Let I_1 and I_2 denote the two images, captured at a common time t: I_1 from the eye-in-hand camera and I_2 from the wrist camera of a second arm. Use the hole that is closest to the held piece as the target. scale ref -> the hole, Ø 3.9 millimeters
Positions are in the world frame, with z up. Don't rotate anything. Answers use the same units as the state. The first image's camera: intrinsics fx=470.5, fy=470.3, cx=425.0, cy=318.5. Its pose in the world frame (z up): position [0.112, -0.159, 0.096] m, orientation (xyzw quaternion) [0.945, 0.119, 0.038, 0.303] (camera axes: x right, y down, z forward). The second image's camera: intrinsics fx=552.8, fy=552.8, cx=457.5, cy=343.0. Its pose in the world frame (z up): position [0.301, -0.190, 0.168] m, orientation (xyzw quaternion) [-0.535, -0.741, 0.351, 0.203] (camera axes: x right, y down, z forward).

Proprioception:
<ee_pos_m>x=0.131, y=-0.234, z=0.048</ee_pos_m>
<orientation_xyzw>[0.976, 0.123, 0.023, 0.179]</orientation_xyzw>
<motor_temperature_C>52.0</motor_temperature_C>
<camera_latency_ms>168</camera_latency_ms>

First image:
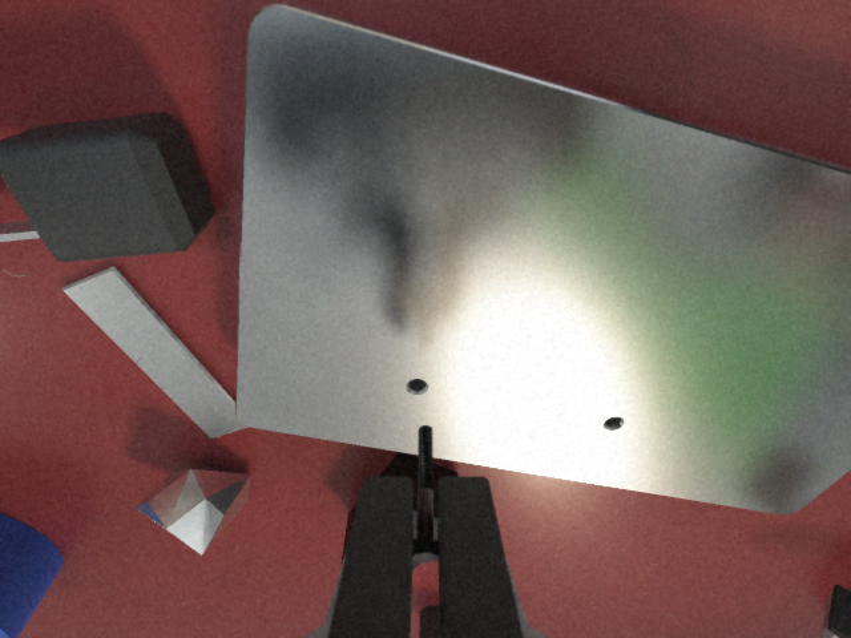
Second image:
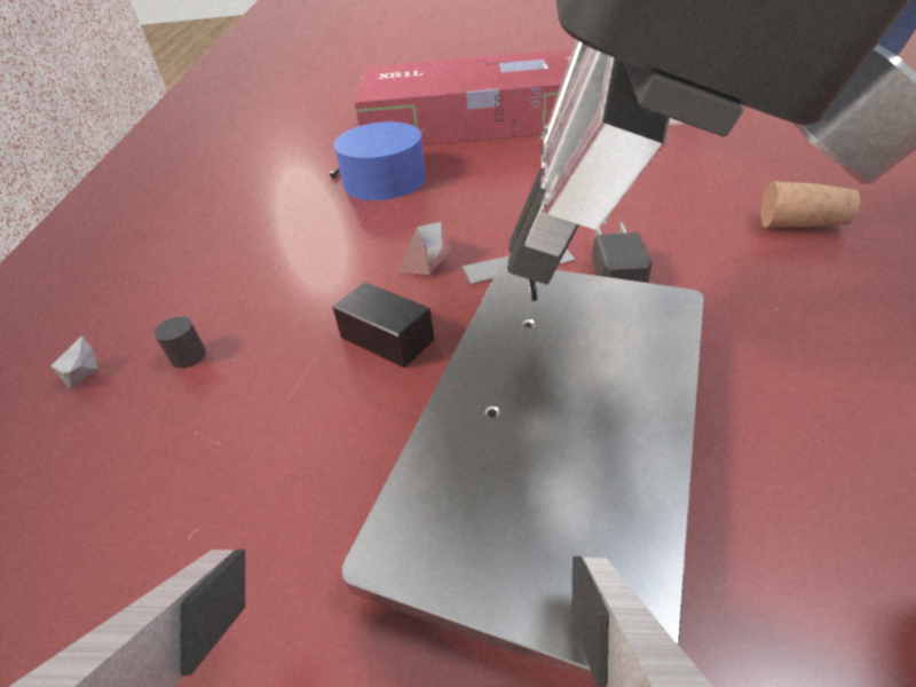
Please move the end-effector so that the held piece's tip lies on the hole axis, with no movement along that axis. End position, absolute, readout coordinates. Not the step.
x=0.130, y=-0.236, z=0.048
